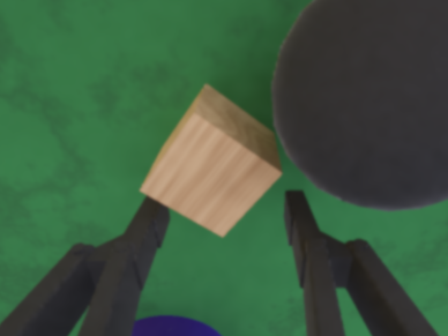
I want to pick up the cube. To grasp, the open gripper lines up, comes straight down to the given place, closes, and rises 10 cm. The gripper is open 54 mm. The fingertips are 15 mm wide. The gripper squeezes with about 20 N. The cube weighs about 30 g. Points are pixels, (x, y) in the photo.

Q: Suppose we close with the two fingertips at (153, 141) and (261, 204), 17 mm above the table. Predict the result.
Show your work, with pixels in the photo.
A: Way in: clear.
The fingers overlap it by 20 mm from their tips.
Width at the pads: 36 mm
Once gripped, the pads press on it head-on.
Weight: about 30 g
Center of mass: (214, 158), 8 mm horizontally from the middle of where it's gripped
The pads can hold that.
Answer: It's held firmly, and lifts cleanly.
